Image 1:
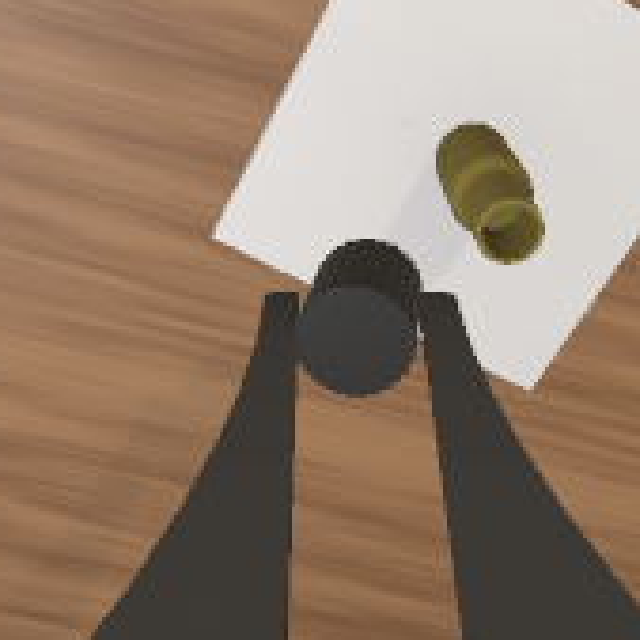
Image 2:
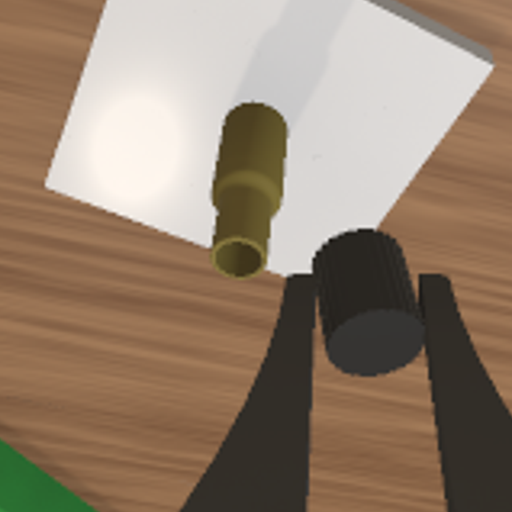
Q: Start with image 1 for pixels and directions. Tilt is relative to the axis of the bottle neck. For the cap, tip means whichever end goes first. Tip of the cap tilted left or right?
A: Right

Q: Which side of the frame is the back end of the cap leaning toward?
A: Left

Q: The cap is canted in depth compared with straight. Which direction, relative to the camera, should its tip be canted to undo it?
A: Toward the camera

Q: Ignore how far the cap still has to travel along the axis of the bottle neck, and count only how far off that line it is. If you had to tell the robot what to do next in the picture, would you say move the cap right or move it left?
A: I'd say move it right.
